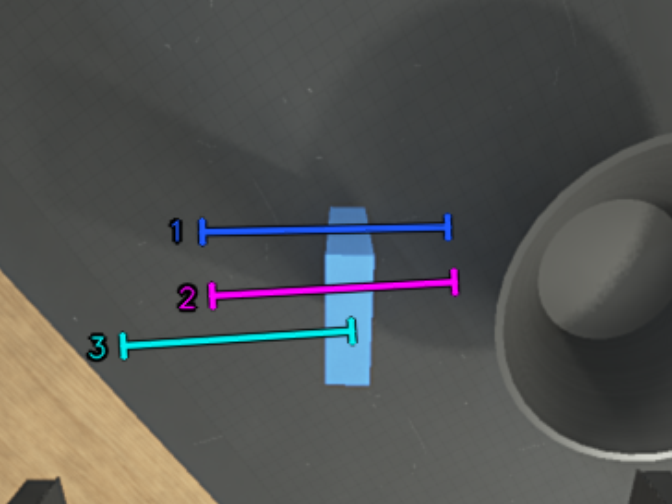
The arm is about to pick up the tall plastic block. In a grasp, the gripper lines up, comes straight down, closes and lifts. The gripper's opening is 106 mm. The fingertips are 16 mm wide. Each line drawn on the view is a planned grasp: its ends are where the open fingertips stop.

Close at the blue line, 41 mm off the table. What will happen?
It's held firmly, and lifts cleanly.
